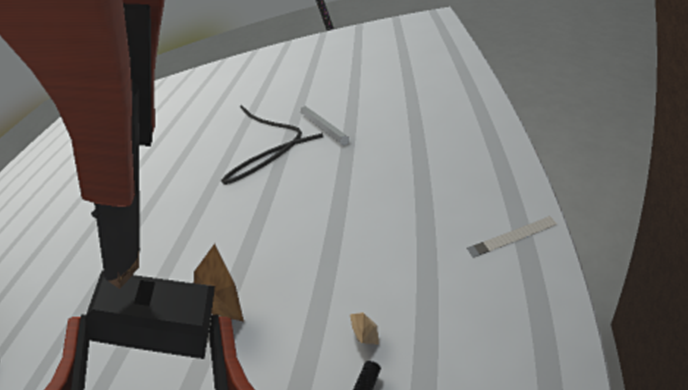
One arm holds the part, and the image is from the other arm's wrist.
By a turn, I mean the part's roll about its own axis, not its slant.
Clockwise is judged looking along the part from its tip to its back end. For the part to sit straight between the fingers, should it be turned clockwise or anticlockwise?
clockwise
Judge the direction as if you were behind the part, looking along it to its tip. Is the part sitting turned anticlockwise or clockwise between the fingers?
clockwise
